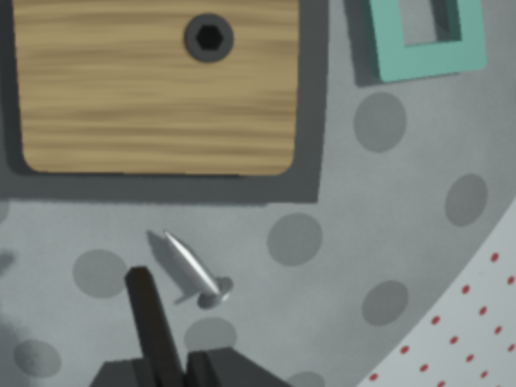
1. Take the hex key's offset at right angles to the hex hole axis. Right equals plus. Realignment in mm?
12.1 mm
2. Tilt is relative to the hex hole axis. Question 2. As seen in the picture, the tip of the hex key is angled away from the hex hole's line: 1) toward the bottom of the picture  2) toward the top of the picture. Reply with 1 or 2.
2
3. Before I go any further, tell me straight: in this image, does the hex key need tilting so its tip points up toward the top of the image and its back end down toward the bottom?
No
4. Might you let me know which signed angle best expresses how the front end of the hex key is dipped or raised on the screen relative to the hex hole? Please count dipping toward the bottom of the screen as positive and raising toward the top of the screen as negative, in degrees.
-5°
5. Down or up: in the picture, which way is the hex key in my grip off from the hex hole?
down
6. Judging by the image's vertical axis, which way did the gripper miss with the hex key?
Down
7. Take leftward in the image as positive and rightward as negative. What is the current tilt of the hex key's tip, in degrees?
13°
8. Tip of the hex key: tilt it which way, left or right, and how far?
13° to the right
